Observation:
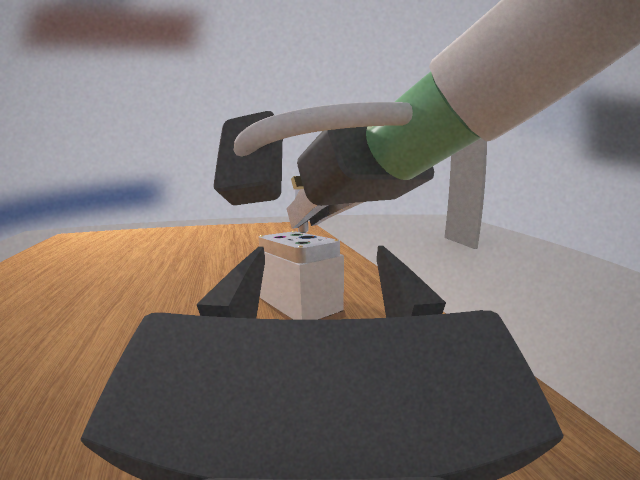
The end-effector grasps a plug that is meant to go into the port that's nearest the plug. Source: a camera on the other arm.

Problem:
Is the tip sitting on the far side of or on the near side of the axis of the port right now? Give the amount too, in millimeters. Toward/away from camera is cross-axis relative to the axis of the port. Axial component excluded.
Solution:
Hard to tell from this view: somewhere between 19.0 mm to the near side and 5.0 mm to the far side. A closer look or another angle would help.
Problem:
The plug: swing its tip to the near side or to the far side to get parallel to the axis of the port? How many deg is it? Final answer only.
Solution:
4° to the near side
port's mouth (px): x=302, y=242
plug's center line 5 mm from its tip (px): x=303, y=227
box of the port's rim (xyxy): [297, 241, 307, 243]
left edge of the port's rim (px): x=297, y=242
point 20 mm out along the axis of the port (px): x=302, y=224
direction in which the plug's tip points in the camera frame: [0.01, 0.97, 0.24]
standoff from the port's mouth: 11.7 mm
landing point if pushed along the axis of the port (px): x=303, y=242
